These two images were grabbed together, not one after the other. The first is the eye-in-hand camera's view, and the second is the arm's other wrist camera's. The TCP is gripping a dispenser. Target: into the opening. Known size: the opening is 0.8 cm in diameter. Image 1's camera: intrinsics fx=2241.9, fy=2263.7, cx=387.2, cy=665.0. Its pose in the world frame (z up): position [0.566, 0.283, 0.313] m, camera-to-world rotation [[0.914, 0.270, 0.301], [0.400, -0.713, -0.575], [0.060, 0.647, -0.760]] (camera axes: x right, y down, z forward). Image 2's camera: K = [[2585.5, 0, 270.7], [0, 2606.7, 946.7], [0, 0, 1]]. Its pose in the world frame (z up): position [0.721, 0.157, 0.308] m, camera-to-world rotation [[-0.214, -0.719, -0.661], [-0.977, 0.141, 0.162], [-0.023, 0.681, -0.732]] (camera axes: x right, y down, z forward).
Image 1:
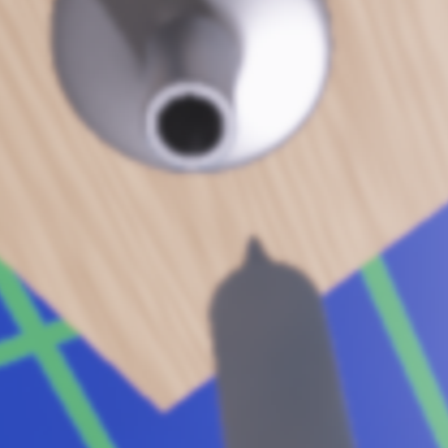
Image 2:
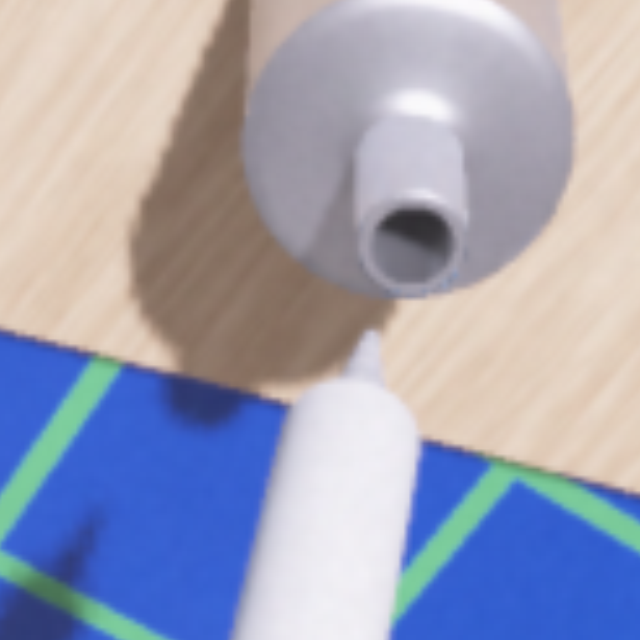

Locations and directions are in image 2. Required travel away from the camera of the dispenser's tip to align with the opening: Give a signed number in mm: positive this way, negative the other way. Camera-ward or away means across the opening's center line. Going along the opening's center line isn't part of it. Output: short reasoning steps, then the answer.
Image 2: leading end at (371, 337), opening at (412, 245)
Image 1: leading end at (253, 240), opening at (190, 125)
Let g be the gap along the axis, d the offset away from image 2's camera, and s the offset to the right in image 2
s ≈ -3.9 mm
In image 2 it looks 7.3 mm out along the axis: 0.47 g + 0.88 d + 0.01 s = 7.3
In image 1 it looks 11.0 mm out along the axis: 0.45 g - 0.43 d + 0.78 s = 11.0
Solving: g = 25.9 mm, d = -5.5 mm
So: 5.5
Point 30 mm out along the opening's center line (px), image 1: (188, 266)
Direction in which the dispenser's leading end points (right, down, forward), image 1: [-0.12, -0.57, 0.81]
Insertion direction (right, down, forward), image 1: [-0.06, -0.65, 0.76]
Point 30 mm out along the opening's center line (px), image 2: (418, 416)
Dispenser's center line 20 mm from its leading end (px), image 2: (344, 465)
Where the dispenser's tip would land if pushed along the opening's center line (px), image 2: (369, 194)
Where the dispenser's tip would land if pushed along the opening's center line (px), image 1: (250, 121)
